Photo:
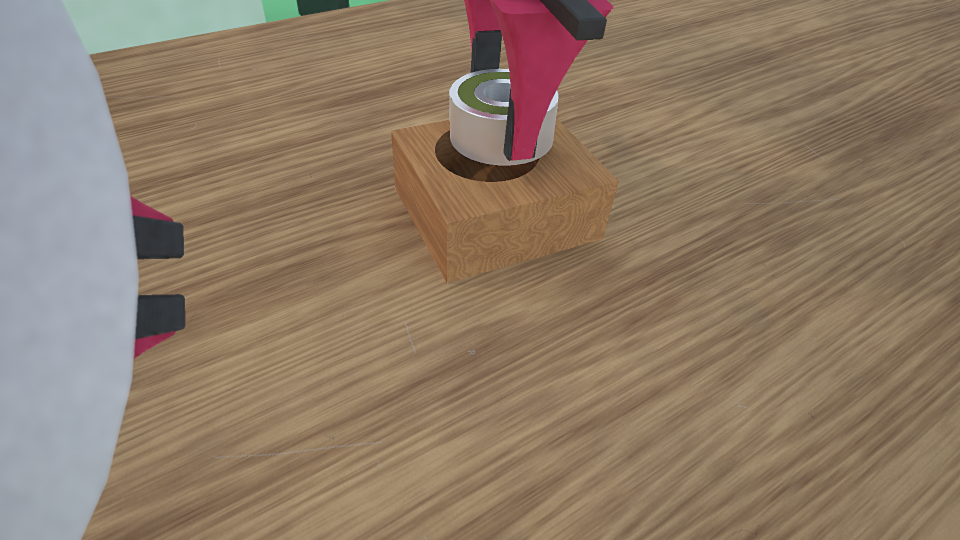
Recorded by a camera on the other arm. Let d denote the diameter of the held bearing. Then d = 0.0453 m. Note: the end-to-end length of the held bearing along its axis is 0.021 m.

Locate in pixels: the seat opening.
(487, 150)
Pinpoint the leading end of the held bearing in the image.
(501, 136)
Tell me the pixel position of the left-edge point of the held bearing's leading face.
(450, 134)
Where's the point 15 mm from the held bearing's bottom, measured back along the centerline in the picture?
(503, 105)
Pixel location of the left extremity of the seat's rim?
(435, 146)
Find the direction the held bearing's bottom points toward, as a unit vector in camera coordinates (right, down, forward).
[-0.02, 0.72, 0.69]
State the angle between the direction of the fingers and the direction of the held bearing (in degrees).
3
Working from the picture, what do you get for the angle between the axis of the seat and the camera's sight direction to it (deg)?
57
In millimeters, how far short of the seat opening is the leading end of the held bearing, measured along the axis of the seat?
3 mm
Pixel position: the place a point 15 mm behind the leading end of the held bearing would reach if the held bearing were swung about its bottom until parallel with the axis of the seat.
(504, 105)
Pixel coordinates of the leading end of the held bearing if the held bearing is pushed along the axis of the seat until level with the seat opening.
(501, 143)
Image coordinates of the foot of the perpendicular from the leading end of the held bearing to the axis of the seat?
(487, 143)
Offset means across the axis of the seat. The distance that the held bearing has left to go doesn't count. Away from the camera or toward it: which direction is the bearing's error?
Away from the camera.
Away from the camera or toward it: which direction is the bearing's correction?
Toward the camera.
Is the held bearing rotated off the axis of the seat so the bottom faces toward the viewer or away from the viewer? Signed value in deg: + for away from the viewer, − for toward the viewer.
-1
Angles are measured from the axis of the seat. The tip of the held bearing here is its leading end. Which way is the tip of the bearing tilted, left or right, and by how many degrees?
Right, 2 degrees
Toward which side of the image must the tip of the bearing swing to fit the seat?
Left
